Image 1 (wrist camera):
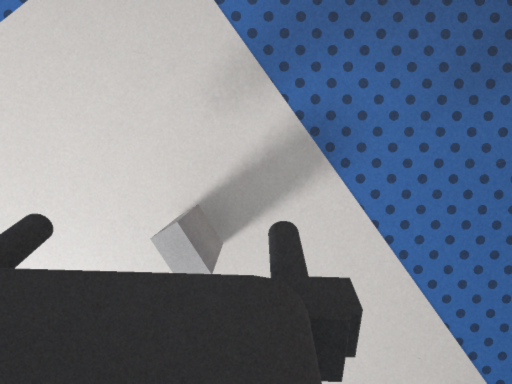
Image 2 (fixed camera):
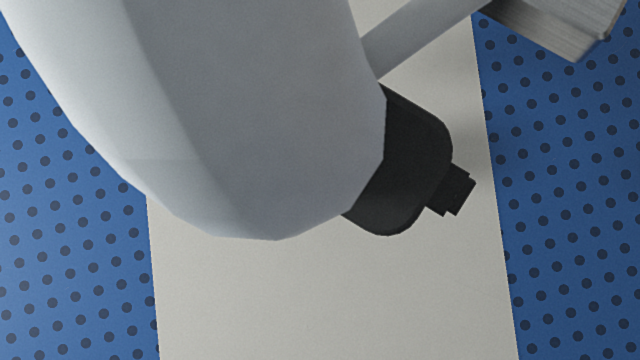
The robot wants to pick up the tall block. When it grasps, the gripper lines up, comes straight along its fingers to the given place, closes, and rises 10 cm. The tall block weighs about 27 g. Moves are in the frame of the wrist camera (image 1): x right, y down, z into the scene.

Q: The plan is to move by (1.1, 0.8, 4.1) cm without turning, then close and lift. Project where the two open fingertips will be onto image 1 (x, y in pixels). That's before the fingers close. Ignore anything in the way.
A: (114, 234) and (285, 239)

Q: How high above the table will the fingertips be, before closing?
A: 3.5 cm

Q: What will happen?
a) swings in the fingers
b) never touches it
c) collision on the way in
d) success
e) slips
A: d

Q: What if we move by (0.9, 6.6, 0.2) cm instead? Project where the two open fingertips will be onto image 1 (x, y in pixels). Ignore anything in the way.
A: (76, 372) and (286, 378)

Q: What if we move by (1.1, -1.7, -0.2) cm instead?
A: (78, 187) and (294, 194)

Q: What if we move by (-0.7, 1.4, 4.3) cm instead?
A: (84, 244) and (253, 249)

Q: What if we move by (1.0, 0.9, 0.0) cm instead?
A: (76, 247) and (289, 253)

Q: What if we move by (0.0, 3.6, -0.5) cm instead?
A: (48, 310) and (268, 317)

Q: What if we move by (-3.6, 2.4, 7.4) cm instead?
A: (62, 252) and (209, 256)
